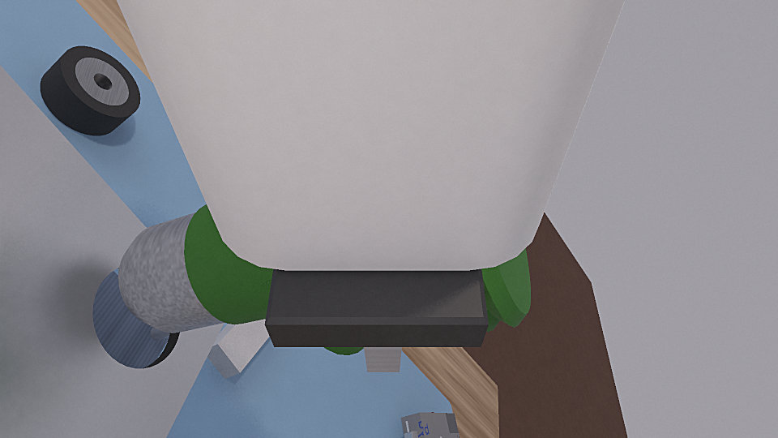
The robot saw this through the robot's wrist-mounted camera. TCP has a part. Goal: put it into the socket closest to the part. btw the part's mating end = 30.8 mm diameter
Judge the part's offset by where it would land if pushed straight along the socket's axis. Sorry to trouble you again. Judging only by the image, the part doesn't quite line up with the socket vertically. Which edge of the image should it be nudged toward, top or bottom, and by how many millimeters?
Bottom, 8.1 mm
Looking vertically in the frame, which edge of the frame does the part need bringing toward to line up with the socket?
The bottom edge
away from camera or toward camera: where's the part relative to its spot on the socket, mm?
toward camera, 2.8 mm
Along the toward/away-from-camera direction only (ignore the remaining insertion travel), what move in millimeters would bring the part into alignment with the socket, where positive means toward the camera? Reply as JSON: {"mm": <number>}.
{"mm": -2.8}
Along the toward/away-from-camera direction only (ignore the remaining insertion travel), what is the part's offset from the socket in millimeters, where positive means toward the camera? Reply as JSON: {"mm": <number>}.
{"mm": 2.8}
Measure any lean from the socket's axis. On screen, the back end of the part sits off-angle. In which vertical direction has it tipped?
Down
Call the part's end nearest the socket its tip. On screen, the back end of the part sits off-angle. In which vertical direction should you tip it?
Up
